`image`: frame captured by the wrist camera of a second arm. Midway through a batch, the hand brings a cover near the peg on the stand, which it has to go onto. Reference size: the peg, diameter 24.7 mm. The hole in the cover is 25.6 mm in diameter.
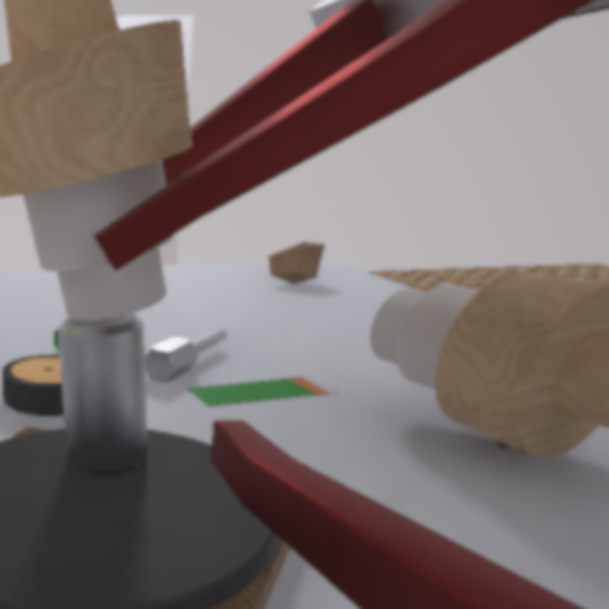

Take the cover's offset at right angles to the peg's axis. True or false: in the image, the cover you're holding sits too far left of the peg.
False
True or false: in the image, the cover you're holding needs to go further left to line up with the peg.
True
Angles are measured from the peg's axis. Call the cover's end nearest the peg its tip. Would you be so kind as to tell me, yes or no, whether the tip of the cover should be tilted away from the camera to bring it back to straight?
No
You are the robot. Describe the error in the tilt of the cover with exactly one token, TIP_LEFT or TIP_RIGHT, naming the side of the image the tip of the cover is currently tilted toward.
TIP_RIGHT
